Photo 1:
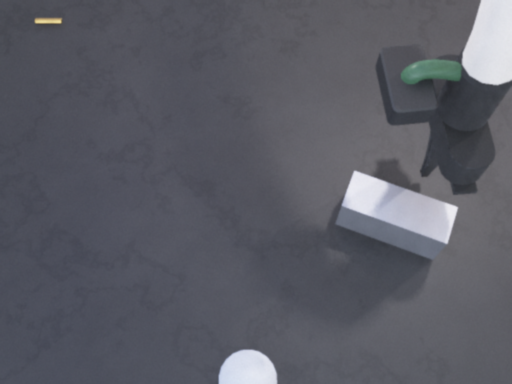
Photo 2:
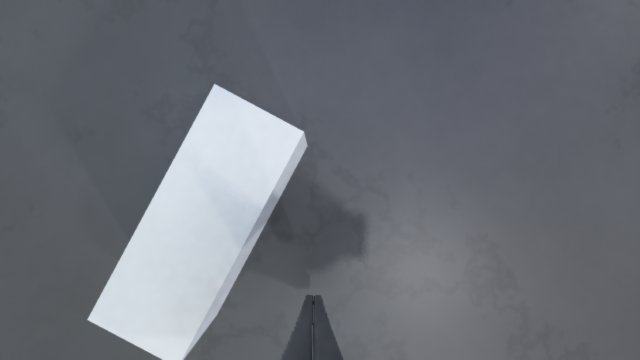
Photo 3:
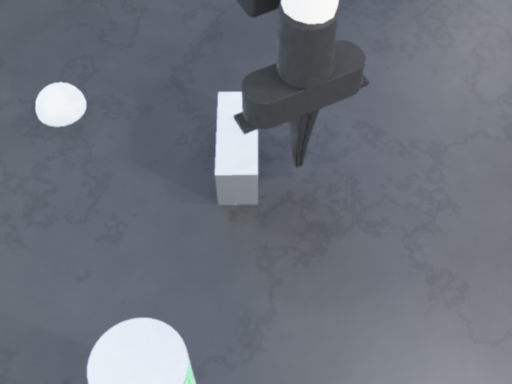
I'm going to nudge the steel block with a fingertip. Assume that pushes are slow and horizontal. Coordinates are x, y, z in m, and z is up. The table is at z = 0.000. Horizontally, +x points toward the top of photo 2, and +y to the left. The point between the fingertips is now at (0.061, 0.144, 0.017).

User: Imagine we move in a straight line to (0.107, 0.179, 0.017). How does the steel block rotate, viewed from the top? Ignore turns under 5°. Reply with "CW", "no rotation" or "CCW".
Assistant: CCW

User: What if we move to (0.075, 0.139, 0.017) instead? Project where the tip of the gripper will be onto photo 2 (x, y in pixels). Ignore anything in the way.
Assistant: (322, 272)

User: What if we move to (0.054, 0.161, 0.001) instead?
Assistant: (282, 304)
